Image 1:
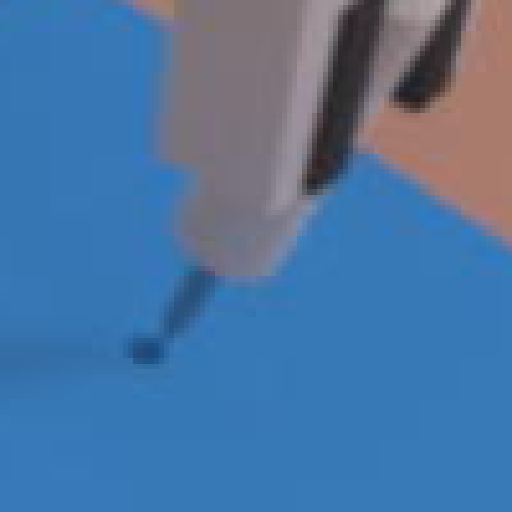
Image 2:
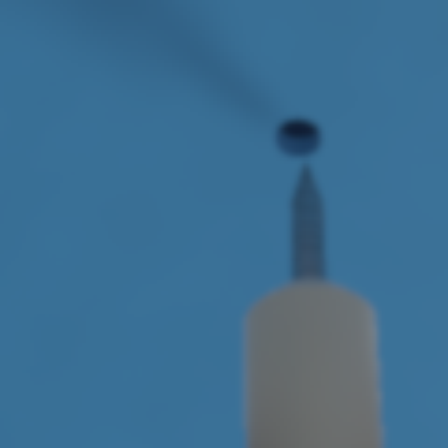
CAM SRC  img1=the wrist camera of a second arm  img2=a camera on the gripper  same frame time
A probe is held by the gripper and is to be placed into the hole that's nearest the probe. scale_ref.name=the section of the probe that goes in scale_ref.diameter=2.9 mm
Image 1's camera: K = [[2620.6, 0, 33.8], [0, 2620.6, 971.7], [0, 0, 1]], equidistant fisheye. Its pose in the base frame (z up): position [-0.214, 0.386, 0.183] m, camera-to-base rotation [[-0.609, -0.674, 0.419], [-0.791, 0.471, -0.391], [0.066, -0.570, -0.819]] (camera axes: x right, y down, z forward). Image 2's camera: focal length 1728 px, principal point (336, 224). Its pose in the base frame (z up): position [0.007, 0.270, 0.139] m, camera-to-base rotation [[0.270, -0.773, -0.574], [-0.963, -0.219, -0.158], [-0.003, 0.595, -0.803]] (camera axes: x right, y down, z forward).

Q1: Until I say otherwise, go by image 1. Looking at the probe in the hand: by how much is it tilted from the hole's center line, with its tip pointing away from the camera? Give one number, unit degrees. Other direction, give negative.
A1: 7
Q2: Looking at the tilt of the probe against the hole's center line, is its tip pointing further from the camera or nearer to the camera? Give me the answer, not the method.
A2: further
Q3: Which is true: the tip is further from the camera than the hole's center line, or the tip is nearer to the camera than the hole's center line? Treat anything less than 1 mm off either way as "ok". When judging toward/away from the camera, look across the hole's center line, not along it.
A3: ok
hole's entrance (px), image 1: (145, 349)
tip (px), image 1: (164, 340)
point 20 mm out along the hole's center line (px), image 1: (166, 189)
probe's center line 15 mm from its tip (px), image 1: (223, 244)
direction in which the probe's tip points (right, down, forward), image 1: [-0.32, 0.41, 0.85]
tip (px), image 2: (305, 164)
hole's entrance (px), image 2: (298, 138)
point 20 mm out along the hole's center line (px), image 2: (293, 280)
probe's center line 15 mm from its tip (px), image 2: (310, 308)
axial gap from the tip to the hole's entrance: 1.8 mm
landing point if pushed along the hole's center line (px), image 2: (306, 153)
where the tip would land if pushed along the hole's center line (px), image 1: (162, 353)
